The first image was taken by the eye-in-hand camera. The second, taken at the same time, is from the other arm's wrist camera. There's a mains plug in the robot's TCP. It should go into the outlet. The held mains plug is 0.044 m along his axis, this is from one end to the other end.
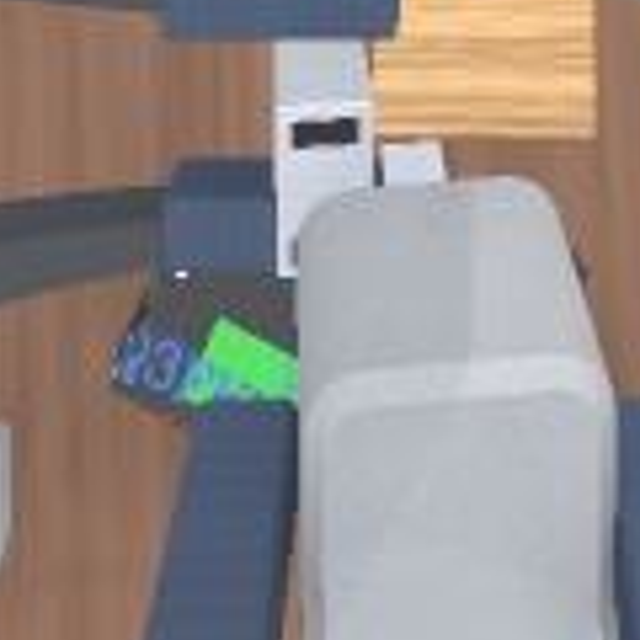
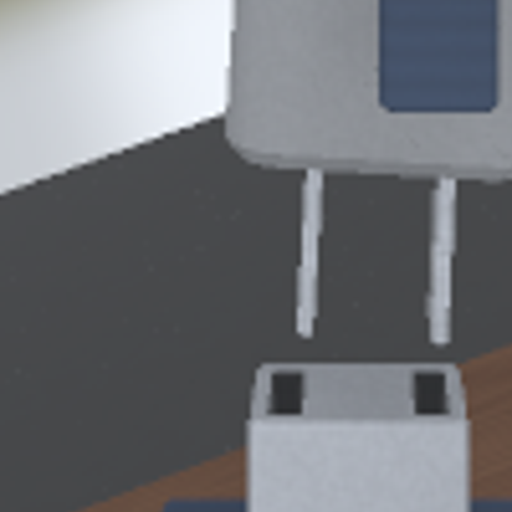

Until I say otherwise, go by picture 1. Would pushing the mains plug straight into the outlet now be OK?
Not yet. Tilt the mains plug's rear end 3 deg closer to the camera, pivoting on its tip. Move the mains plug 0.0091 m left and 0.0023 m closer to the camera. Then slide it straight in.

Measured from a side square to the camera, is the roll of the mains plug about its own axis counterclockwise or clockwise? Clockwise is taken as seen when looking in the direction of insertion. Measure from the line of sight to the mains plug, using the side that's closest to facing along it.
Clockwise
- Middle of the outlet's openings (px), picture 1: (325, 191)
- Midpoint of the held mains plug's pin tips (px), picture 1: (410, 204)
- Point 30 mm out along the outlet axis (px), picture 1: (338, 385)
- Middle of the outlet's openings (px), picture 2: (358, 391)
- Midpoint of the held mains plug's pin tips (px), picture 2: (371, 327)
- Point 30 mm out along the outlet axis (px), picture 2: (358, 41)
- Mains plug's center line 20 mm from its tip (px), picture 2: (383, 109)
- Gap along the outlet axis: 0.0014 m
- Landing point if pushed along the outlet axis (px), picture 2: (371, 342)
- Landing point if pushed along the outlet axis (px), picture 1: (409, 196)

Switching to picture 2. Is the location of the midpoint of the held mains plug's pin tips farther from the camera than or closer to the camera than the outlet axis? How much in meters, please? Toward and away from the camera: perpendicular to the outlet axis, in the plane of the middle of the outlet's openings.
Farther, 0.0093 m

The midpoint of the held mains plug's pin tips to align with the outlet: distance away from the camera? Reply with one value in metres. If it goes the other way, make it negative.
-0.0093
